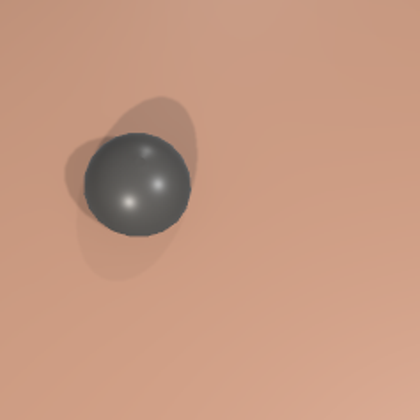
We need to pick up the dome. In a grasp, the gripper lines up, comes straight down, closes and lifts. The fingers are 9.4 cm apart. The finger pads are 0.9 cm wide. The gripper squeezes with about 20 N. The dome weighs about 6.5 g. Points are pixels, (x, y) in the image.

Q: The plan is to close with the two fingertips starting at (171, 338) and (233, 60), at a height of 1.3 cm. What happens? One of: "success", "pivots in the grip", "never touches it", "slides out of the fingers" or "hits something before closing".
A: never touches it
